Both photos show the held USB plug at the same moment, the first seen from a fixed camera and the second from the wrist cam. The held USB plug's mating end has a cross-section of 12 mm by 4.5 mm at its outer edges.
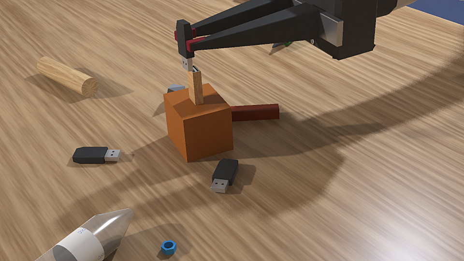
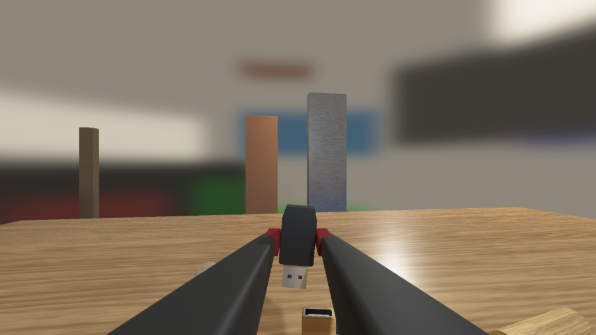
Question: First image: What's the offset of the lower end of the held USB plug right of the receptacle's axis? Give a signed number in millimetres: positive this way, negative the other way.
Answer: -5
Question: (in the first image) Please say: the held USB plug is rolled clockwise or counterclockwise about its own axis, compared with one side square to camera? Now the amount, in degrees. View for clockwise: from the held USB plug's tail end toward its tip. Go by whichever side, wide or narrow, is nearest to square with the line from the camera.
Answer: Can't tell exactly from this view: somewhere between 12.0° counterclockwise and 44.0° counterclockwise. A closer look or another angle would help.
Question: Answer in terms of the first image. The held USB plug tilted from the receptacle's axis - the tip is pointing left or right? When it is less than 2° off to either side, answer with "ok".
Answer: ok
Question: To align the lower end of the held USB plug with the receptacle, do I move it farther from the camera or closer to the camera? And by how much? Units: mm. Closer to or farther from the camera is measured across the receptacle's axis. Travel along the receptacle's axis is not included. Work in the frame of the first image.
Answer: 14 mm farther
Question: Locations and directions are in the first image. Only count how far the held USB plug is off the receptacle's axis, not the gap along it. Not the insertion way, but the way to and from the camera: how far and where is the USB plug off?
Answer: 14 mm too close to the camera
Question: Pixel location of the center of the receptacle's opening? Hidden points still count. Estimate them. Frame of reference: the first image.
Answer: [193, 68]
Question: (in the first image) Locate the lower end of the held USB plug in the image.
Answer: [187, 69]
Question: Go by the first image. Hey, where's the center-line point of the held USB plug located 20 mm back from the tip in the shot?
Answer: [185, 46]
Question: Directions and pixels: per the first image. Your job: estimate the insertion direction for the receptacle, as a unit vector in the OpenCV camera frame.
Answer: [0.05, 0.85, 0.53]
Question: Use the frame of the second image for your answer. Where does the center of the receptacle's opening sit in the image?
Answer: [318, 312]
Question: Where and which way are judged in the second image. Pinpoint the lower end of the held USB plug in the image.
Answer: [294, 285]
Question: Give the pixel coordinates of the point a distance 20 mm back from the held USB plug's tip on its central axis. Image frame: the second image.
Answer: [297, 246]
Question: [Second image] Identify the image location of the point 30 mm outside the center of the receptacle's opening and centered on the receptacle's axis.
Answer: [318, 247]
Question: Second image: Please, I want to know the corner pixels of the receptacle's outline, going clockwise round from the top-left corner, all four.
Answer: [305, 308], [331, 309], [332, 316], [305, 315]
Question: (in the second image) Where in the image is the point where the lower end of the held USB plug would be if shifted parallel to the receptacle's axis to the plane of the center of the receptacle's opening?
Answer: [294, 299]
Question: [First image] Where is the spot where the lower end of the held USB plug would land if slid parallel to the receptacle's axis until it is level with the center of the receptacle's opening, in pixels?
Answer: [188, 76]
